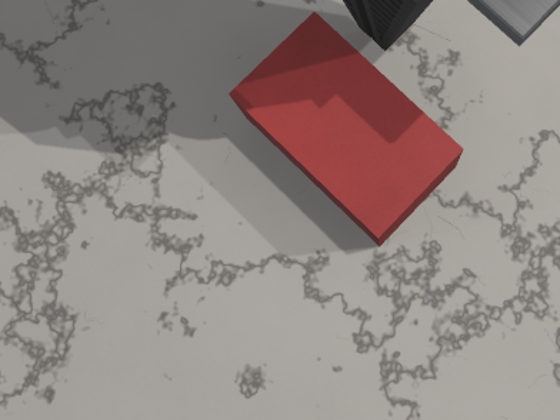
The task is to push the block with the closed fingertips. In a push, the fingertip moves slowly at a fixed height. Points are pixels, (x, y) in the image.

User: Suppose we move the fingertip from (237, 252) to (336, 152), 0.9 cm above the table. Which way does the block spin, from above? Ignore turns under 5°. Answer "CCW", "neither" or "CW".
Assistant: neither
